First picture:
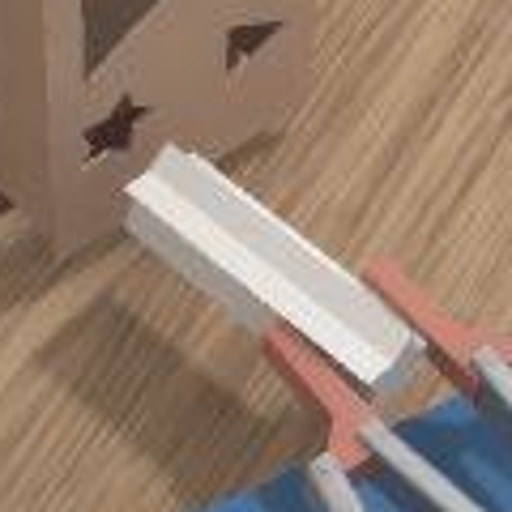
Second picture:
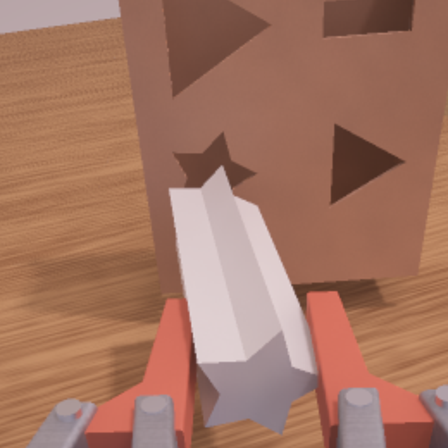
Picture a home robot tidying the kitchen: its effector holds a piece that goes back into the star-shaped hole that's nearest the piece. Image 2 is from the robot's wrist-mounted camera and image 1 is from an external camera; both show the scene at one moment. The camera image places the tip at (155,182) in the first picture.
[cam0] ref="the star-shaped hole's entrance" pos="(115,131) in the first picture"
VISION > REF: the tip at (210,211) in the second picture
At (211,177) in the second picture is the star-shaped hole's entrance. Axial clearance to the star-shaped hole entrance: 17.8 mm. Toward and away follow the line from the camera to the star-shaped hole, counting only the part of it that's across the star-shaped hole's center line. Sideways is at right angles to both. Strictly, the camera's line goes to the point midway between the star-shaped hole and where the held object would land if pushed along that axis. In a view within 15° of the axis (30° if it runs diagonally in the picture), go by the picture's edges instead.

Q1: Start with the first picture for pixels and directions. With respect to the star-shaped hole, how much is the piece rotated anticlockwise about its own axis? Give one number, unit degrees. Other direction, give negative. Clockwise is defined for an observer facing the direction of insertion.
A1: 0
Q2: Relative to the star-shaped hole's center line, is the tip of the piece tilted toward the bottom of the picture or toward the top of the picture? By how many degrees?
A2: Down, 5°
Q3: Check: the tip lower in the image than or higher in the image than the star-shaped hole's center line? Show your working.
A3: Tip at (155,182), star-shaped hole at (115,131)
Gap along the axis ≈ 17.8 mm
Pushed straight in, it lands at (112,142)
Its miss has a component of 9.8 px toward the bottom of the picture
Scale that way ≈ 3.76 px/mm
Offset = 9.8 / 3.76 = 2.6 mm
Answer: Lower
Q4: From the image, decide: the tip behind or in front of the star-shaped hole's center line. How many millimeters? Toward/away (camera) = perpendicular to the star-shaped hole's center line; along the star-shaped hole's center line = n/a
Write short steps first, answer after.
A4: The first picture: tip at (155,182), star-shaped hole at (115,131)
The second picture: tip at (210,211), star-shaped hole at (211,177)
Let g be the gap along the axis, d the offset away from the first picture's camera, and s the offset downward in the first picture
s ≈ 2.6 mm
In the first picture it looks 16.9 mm out along the axis: 0.87 g + 0.5 d = 16.9
In the second picture it looks 9.8 mm out along the axis: 0.35 g + 0.83 d + 0.44 s = 9.8
Solving: g = 17.7 mm, d = 3.0 mm
Answer: Behind, 3.0 mm
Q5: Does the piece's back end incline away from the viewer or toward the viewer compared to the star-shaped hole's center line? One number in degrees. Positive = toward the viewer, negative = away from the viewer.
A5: -3
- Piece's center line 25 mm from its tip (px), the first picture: (224,237)
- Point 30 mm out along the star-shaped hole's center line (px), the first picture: (188,200)
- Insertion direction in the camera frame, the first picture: [-0.61, -0.61, 0.51]
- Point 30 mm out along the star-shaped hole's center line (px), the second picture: (213,216)
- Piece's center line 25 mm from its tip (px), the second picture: (221,250)
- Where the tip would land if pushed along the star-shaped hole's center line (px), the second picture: (209,189)
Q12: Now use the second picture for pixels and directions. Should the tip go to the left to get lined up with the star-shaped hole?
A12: No
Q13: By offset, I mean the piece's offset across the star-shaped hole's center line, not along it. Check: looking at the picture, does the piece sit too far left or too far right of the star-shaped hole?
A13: Too far left
